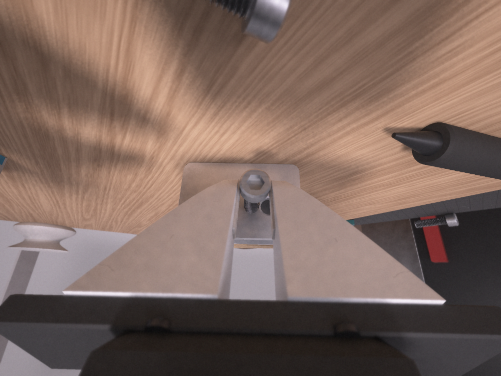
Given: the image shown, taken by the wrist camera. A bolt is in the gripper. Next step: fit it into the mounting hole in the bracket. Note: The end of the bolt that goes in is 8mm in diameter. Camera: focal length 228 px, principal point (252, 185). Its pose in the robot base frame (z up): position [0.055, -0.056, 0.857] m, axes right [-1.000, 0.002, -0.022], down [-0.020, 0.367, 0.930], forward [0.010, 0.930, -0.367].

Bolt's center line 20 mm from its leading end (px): (253, 193)

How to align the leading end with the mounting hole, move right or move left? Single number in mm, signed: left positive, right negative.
-9.3

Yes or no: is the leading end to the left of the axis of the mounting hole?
Yes

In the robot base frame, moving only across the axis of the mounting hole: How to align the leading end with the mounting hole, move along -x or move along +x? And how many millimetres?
9.5 mm -x
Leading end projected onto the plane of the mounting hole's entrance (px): (251, 207)

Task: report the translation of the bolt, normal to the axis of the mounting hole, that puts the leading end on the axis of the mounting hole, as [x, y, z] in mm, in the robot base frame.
[-9.5, 0.0, -1.3]

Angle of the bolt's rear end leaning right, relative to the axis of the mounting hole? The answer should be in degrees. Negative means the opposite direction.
3
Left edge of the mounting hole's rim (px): (260, 204)

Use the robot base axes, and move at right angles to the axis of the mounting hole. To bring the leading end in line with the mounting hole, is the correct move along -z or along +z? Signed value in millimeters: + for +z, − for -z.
-1.3

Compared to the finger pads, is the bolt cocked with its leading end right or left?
Left
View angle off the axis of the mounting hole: 17 degrees

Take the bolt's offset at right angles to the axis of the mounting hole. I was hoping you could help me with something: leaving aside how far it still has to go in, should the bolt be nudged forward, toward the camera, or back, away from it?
back

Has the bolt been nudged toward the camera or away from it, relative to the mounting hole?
Toward it
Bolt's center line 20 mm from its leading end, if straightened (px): (251, 193)
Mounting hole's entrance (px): (269, 205)
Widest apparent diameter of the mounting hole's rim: 17 px
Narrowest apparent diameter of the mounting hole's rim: 17 px

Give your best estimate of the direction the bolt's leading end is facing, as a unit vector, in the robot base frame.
[0.05, 1.00, -0.01]
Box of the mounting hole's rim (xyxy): [260, 197, 277, 214]
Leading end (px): (251, 206)
